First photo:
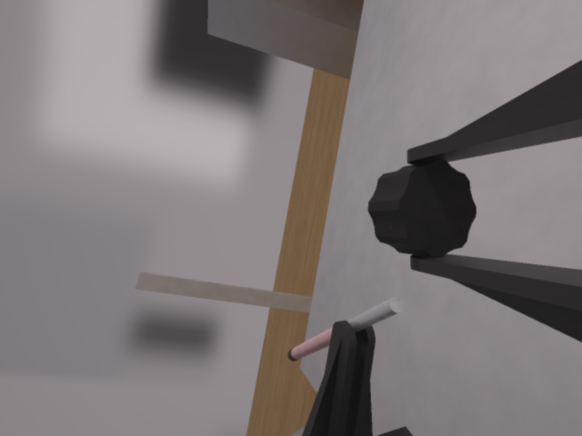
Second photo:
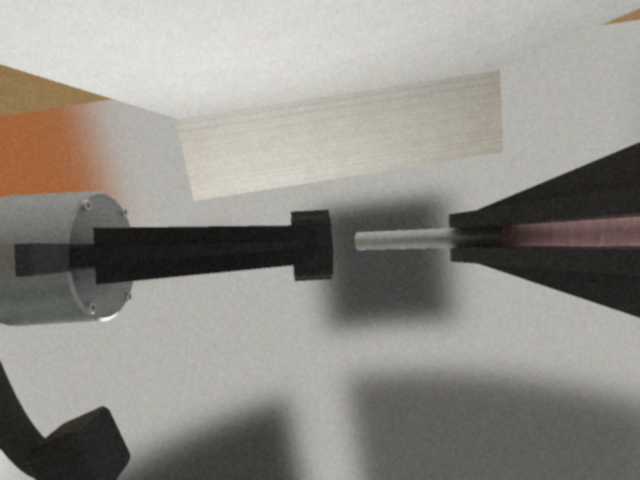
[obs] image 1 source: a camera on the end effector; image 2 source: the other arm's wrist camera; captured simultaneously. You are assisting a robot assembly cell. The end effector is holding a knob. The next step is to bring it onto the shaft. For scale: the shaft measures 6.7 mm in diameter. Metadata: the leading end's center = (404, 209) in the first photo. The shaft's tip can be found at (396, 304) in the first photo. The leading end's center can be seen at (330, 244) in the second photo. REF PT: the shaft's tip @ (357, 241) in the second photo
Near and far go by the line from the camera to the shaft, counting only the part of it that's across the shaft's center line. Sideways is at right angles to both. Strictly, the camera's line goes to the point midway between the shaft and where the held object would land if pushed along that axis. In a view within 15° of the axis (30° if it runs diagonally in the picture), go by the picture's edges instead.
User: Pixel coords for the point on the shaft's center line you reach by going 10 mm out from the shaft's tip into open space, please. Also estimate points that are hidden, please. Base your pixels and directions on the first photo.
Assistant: (410, 297)
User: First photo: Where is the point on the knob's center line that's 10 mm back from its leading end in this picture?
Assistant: (422, 209)
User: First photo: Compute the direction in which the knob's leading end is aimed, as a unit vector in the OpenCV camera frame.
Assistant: [-0.35, 0.00, 0.94]
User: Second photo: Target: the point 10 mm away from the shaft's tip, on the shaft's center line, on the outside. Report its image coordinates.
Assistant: (334, 242)
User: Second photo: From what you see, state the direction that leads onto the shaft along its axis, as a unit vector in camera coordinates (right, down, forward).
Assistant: [0.90, -0.03, -0.44]
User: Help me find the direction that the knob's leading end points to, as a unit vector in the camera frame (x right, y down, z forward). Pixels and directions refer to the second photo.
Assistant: [1.00, -0.05, 0.05]
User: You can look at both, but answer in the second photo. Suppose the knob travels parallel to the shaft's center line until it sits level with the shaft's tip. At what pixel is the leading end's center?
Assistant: (381, 242)
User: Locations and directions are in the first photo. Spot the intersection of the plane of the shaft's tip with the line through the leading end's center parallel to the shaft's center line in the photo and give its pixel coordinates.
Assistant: (371, 238)
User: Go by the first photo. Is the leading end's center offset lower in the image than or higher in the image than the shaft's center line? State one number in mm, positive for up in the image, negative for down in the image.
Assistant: 29
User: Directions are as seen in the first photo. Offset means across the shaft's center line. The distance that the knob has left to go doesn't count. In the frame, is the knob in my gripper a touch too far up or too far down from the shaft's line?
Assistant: up
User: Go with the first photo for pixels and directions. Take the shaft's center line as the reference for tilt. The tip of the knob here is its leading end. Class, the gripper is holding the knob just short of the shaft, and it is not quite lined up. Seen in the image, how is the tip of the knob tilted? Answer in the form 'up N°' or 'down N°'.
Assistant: up 26°
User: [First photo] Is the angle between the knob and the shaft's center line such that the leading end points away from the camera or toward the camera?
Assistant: away
